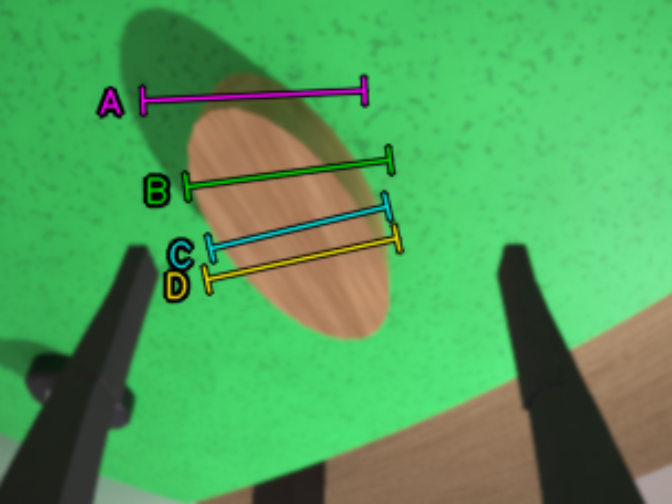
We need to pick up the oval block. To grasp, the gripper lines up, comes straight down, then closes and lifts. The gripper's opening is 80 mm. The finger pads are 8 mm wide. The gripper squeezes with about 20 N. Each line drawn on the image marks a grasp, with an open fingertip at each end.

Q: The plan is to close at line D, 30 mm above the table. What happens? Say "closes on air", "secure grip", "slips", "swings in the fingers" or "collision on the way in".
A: closes on air
